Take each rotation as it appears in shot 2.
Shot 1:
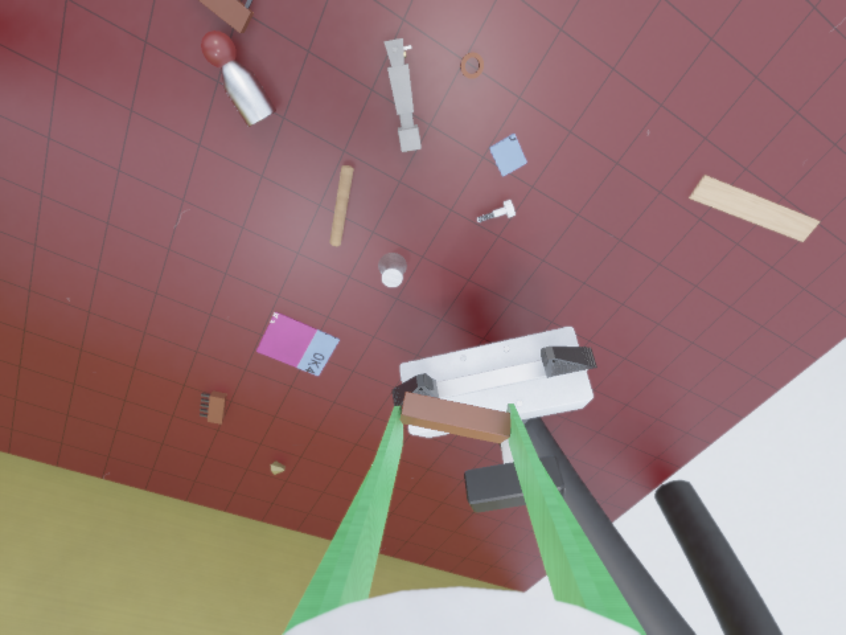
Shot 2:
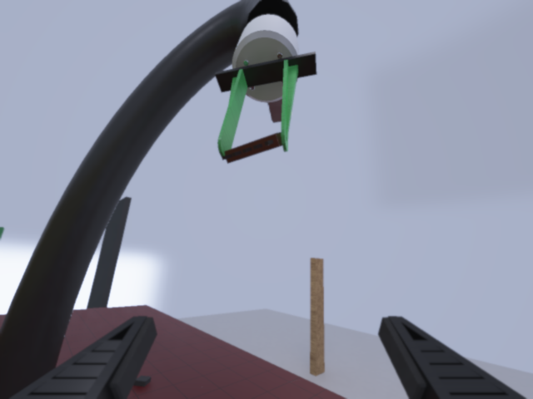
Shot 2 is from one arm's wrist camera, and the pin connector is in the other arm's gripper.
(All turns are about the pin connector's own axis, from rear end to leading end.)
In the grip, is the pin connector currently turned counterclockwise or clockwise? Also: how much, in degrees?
11° counterclockwise

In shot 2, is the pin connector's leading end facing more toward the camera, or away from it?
toward

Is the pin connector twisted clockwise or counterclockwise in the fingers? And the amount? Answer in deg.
11° counterclockwise
